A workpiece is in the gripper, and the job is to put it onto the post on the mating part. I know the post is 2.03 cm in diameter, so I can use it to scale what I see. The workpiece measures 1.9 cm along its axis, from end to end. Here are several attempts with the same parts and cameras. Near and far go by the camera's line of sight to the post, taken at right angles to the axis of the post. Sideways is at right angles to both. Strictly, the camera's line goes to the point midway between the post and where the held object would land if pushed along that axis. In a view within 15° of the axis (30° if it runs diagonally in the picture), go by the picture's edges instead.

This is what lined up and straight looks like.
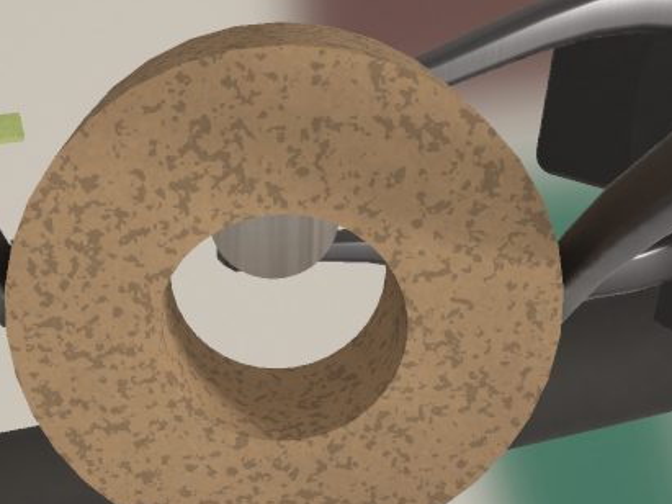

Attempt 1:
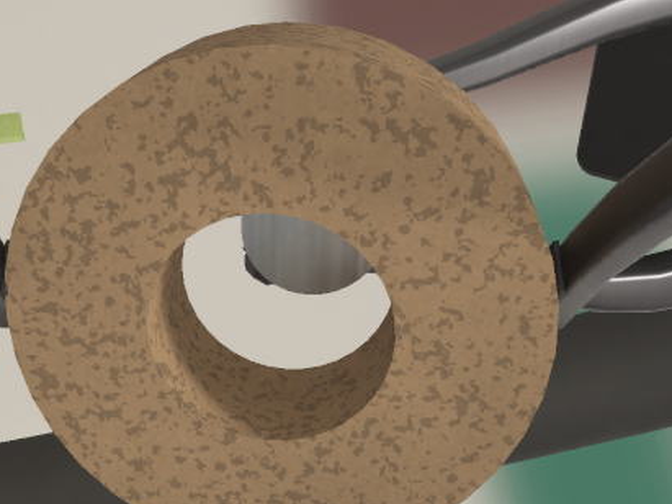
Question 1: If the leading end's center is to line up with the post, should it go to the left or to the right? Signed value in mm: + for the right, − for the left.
4.5

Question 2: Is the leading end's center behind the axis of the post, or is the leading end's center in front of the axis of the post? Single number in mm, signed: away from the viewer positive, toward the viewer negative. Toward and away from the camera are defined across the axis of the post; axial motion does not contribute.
3.4

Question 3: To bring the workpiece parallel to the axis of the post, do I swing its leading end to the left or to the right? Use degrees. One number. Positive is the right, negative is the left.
-8

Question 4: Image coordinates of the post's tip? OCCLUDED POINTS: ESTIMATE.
(314, 226)

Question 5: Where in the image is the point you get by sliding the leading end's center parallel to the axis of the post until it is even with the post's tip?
(285, 254)

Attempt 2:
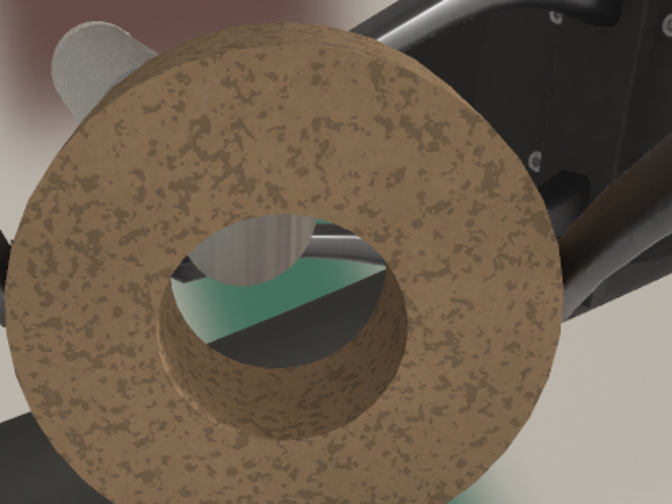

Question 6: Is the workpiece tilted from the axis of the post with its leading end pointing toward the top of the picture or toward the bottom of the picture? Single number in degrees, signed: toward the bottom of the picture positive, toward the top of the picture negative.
0

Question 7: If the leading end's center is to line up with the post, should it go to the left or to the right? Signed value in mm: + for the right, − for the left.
-0.1

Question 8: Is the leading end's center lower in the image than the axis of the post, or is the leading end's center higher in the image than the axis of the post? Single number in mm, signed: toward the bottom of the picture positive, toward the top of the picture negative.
3.7

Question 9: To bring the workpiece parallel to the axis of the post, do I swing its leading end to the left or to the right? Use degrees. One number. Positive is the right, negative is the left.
-18

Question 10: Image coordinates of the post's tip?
(250, 219)

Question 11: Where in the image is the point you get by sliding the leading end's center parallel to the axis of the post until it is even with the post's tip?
(250, 244)

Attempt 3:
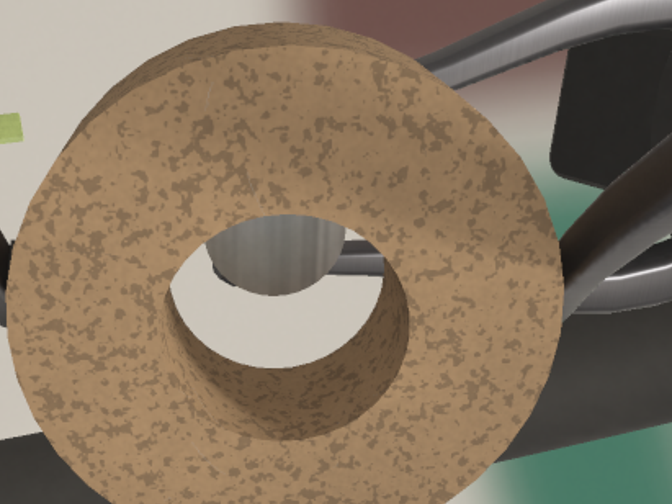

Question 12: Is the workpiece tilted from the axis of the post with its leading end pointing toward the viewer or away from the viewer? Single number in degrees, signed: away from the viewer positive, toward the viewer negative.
0

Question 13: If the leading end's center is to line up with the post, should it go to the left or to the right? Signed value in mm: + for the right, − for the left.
0.1

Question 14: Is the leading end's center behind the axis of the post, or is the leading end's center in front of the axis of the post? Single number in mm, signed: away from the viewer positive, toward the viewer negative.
2.1

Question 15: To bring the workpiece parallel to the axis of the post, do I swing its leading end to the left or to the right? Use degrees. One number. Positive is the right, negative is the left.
1

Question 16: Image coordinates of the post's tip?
(274, 230)

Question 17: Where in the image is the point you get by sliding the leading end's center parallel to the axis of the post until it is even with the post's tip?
(274, 244)

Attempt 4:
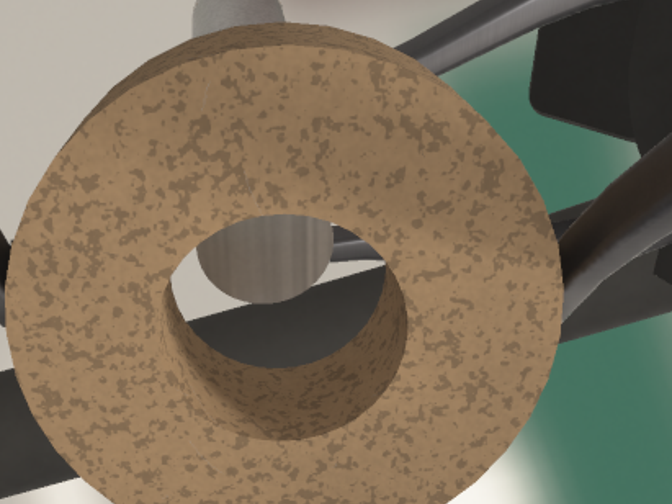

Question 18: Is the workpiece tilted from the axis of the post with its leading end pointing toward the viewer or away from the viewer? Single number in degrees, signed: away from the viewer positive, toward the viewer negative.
8

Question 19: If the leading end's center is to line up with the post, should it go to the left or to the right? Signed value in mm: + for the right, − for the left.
-1.2

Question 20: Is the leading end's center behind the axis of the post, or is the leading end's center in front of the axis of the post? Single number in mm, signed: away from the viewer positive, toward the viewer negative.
-2.9

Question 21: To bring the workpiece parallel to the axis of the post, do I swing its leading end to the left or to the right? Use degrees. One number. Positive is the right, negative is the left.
-2

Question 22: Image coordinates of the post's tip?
(264, 244)

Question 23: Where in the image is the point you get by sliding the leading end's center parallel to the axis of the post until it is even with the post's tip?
(271, 225)

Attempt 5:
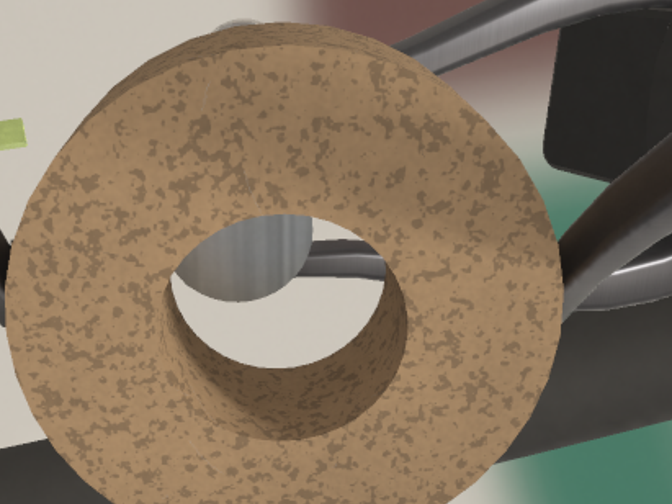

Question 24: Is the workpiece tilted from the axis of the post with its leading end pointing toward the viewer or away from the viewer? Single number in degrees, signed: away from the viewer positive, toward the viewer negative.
0

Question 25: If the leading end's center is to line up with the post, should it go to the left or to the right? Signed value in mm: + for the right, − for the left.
-5.4

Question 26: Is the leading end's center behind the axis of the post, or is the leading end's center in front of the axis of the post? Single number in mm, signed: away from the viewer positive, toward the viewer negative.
4.9

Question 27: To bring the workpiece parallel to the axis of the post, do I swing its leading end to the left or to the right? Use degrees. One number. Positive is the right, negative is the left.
0

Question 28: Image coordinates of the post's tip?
(236, 232)

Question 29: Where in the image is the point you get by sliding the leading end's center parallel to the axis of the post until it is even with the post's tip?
(277, 265)

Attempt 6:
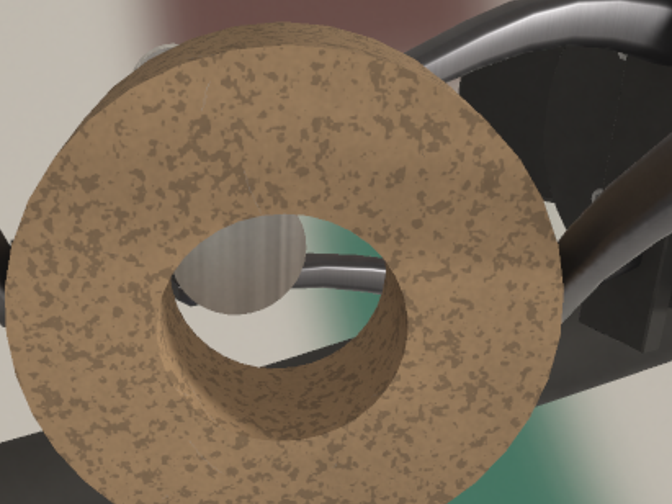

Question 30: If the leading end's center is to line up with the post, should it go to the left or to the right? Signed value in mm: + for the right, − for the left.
-3.7

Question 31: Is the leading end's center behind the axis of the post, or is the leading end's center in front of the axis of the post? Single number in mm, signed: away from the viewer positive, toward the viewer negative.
-1.0

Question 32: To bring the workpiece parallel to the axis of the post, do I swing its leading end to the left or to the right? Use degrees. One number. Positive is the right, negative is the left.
-8

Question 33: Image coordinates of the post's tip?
(238, 252)

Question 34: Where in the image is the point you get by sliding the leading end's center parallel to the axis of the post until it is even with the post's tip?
(259, 235)

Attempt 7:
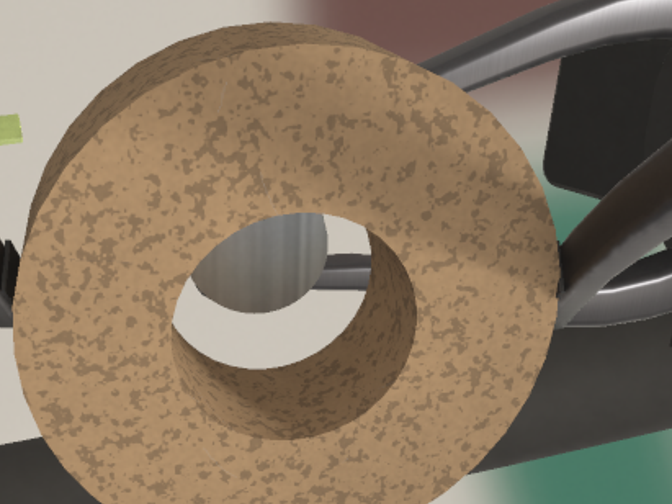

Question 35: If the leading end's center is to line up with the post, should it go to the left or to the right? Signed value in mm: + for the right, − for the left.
-1.5

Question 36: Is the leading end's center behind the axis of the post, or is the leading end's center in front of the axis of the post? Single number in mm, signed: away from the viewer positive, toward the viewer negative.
1.1

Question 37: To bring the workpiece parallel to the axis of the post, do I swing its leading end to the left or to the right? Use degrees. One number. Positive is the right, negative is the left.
9

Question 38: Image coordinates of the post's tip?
(254, 247)

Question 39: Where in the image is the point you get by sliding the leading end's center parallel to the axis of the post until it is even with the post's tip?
(265, 254)
